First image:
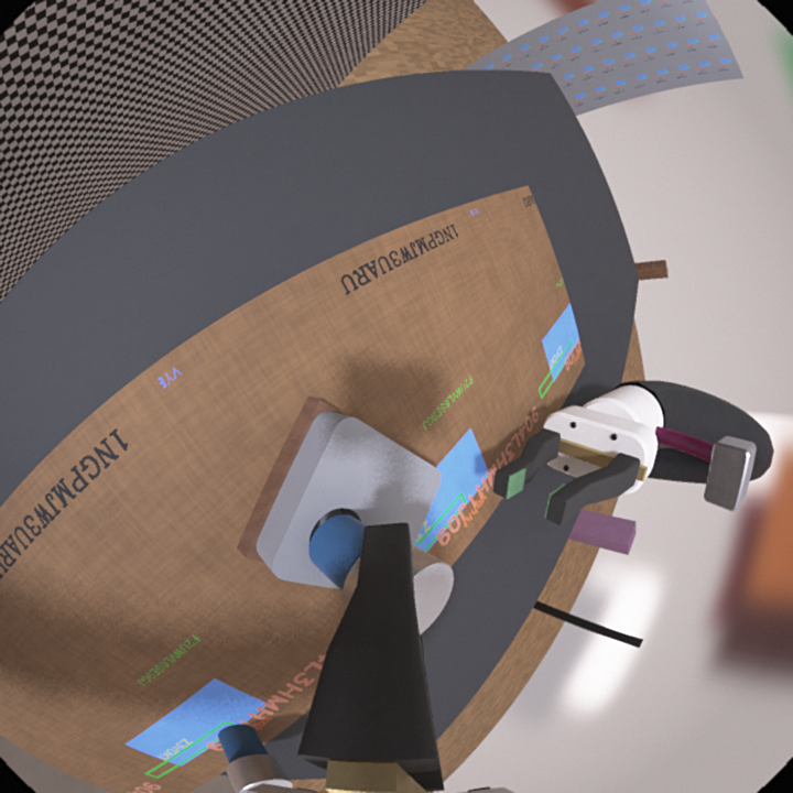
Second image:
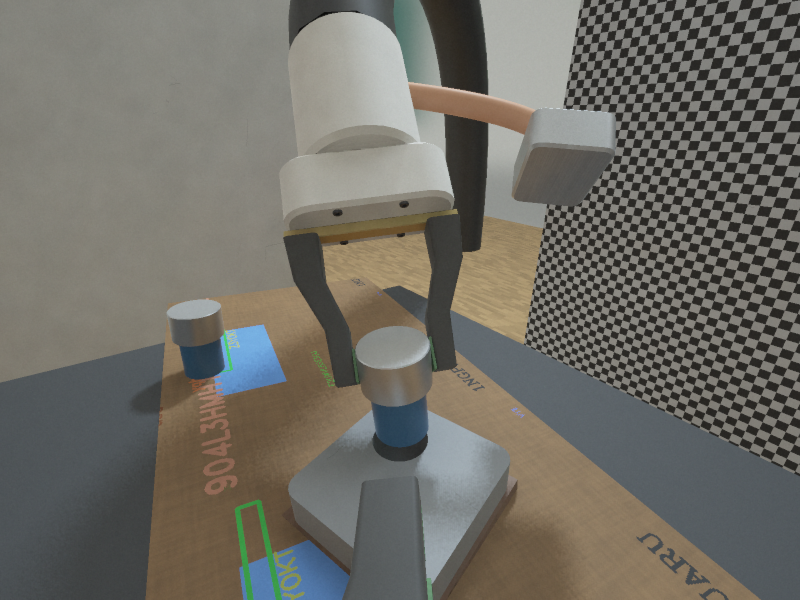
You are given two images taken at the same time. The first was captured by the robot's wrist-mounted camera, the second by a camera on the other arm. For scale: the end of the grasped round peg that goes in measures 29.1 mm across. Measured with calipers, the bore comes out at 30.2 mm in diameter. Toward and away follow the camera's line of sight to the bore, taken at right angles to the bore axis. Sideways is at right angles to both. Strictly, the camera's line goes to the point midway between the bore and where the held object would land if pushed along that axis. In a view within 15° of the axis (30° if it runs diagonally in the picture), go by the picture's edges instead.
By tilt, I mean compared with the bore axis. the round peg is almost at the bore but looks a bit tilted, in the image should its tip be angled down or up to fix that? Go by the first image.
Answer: its tip should be angled down.

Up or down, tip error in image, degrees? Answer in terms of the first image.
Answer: Up 2°

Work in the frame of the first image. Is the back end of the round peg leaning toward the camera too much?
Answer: No

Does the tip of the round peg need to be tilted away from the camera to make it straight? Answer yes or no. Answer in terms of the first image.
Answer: yes

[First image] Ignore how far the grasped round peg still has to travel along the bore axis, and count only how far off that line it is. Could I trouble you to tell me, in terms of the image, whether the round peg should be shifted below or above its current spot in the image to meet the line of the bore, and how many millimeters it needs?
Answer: Above, 2.5 mm

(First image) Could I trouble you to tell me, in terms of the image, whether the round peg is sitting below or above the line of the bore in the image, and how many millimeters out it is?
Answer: Below, 2.5 mm

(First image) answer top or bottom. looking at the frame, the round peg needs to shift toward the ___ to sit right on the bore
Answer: top

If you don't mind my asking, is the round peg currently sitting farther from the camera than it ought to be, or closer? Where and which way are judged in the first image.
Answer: closer

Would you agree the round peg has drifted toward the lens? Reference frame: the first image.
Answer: Yes

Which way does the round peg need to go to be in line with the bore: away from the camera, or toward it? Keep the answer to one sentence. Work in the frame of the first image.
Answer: It needs to go away from the camera.
